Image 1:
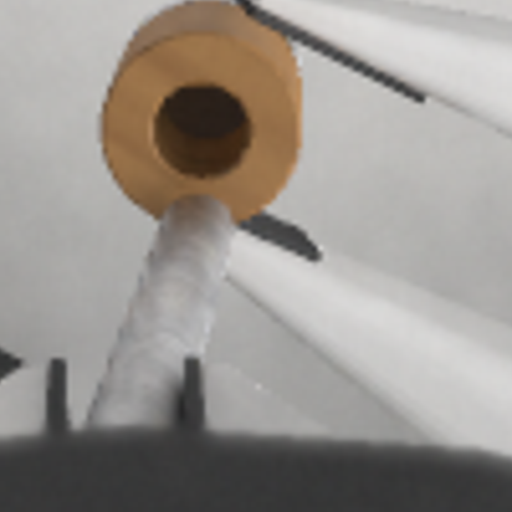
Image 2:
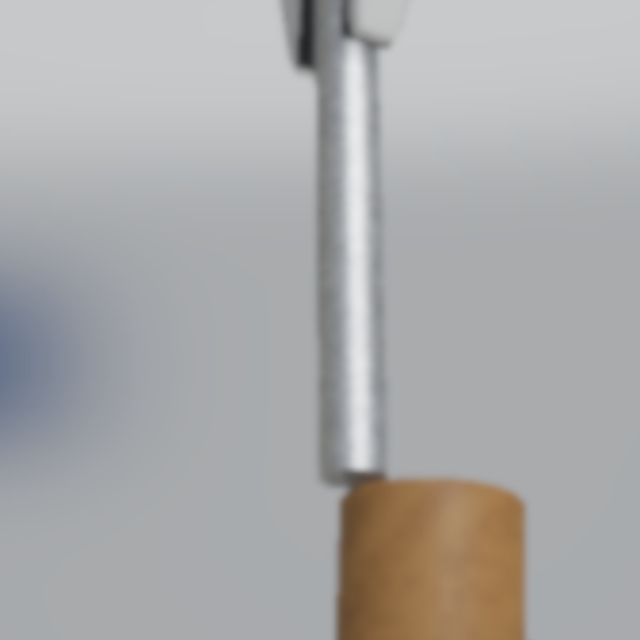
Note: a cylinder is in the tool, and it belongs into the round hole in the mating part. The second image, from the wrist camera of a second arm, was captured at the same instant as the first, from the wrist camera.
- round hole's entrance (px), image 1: (200, 131)
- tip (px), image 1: (197, 229)
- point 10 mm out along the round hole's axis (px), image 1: (195, 156)
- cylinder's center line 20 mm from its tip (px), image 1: (174, 299)
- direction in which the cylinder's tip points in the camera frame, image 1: [0.14, -0.19, 0.97]
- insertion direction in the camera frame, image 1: [0.10, -0.17, 0.98]
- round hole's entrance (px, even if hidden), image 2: (432, 500)
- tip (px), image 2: (353, 478)
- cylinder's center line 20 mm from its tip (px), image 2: (350, 268)
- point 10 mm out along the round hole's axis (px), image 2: (434, 394)
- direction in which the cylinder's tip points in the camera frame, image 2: [0.03, 0.94, -0.34]
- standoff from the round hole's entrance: 1 mm
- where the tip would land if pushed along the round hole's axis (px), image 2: (352, 487)
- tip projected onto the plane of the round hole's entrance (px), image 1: (197, 227)

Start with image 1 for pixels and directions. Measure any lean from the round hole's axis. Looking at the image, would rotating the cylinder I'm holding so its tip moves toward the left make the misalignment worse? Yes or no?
No

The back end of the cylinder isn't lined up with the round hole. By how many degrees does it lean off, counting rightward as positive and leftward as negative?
-3°

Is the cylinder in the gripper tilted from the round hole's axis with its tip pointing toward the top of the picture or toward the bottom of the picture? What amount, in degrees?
2° up

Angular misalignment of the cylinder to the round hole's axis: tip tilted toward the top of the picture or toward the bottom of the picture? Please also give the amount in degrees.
2° up

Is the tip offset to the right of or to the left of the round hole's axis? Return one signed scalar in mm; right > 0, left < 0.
0

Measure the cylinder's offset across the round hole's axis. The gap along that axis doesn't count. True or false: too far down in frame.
True

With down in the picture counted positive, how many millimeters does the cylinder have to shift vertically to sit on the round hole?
-8 mm
